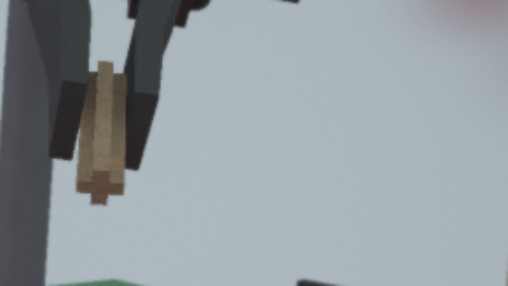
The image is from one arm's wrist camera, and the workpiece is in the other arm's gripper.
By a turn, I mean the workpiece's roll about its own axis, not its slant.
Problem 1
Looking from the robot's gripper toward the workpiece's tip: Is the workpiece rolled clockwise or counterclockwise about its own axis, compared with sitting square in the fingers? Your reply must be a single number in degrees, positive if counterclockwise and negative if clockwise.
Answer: -7

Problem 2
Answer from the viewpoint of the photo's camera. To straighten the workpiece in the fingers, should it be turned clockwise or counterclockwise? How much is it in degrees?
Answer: Clockwise, 7 degrees

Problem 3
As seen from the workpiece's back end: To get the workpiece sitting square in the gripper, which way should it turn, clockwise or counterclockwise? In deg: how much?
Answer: Counterclockwise, 7 degrees

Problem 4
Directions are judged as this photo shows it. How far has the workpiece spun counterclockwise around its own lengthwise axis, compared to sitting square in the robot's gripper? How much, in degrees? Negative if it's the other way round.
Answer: 7
